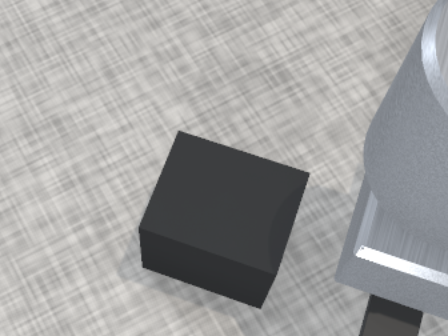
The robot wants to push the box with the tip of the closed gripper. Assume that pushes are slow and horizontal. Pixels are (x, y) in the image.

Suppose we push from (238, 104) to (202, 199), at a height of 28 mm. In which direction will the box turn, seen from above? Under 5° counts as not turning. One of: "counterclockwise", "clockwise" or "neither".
counterclockwise
